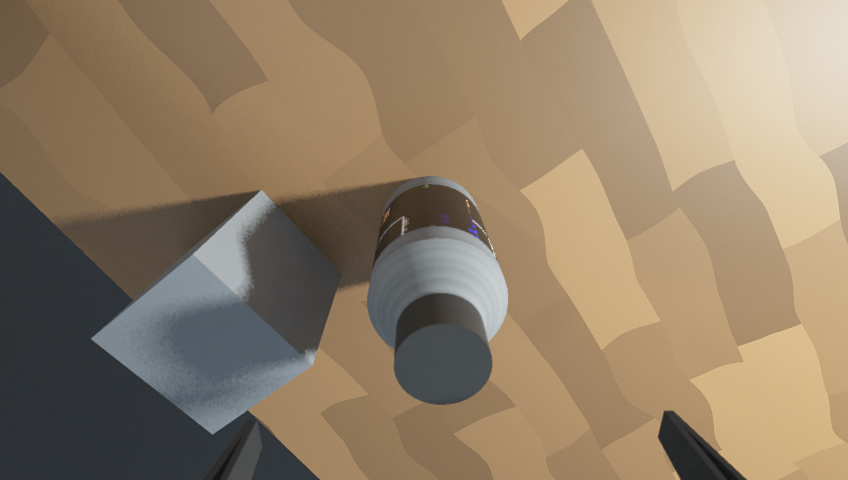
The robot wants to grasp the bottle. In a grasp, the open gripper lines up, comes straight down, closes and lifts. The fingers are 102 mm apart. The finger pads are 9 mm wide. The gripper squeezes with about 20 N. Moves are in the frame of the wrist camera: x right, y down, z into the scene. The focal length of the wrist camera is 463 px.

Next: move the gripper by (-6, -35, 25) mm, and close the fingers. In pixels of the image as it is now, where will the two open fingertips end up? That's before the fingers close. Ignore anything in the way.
(267, 286) and (599, 280)

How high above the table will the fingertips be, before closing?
95 mm

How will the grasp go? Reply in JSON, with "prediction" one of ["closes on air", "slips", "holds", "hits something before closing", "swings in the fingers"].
{"prediction": "slips"}
